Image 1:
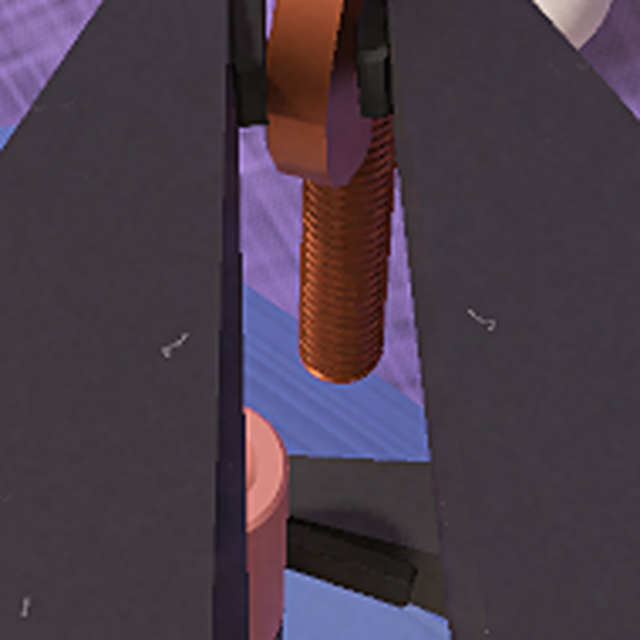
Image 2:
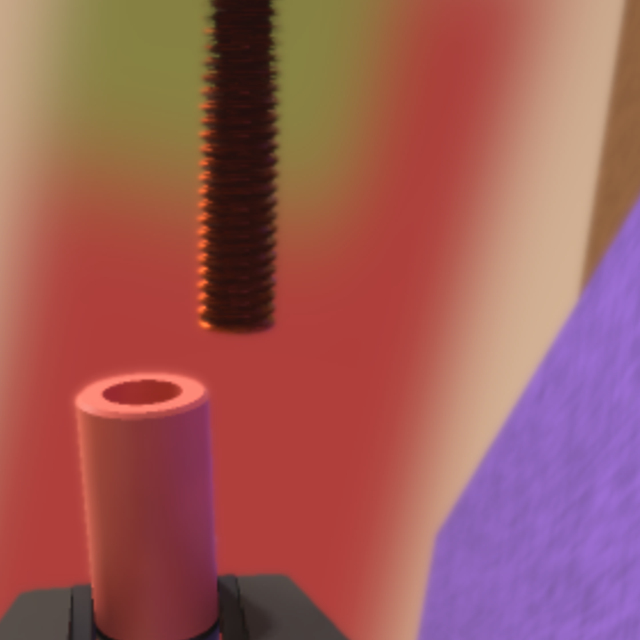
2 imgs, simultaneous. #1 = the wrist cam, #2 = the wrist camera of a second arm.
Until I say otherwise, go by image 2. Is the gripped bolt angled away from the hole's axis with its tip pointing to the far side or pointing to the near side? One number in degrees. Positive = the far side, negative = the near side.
-1
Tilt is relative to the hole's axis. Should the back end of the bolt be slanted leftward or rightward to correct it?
It should be slanted leftward.
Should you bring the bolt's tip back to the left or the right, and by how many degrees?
The right, 3°
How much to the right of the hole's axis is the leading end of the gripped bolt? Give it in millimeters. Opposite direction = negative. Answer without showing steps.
7.5
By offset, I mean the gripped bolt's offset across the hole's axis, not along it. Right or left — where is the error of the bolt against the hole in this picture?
Right
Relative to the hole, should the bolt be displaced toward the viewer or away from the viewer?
Away from the viewer
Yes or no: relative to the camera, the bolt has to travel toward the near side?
No
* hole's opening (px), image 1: [211, 466]
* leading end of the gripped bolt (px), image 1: [340, 350]
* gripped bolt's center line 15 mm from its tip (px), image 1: [347, 206]
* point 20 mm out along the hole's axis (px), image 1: [208, 298]
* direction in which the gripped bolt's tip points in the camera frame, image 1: [-0.05, 0.78, 0.62]
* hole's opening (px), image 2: [142, 392]
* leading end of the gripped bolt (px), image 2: [236, 325]
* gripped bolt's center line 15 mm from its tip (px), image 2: [240, 113]
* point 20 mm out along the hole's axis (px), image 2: [125, 134]
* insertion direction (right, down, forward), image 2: [0.03, 0.91, 0.42]
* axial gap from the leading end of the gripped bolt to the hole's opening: 6.9 mm
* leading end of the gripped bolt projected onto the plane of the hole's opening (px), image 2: [239, 414]
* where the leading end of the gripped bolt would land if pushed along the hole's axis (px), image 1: [336, 404]
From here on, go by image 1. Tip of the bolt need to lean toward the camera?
No
